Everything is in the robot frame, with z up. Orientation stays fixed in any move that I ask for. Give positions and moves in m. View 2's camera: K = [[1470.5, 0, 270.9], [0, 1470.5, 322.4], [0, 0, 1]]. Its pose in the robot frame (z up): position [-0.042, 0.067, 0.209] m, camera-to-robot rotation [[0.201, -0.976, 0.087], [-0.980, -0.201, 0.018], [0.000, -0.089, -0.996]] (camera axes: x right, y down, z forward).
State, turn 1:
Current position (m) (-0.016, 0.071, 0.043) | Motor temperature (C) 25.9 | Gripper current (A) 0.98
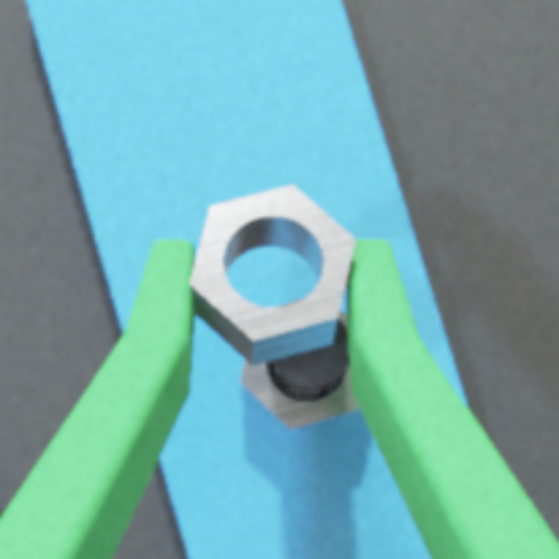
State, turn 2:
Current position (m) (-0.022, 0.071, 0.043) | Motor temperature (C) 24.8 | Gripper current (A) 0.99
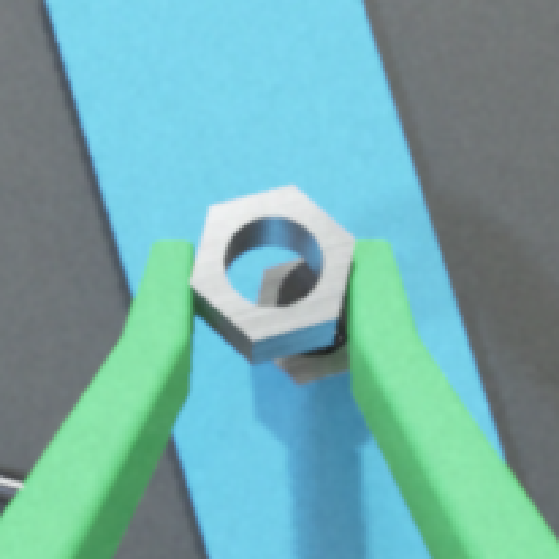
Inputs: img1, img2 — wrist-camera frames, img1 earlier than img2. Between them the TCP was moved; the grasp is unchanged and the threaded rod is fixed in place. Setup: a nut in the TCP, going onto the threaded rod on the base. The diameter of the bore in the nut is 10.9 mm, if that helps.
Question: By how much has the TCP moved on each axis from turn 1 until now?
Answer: (-0.006, 0.000, 0.000)

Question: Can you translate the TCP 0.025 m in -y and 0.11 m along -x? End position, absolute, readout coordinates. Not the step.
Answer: (-0.132, 0.046, 0.043)

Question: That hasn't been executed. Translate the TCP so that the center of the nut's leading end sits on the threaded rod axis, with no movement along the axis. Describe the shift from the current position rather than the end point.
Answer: (0.001, -0.006, 0.000)
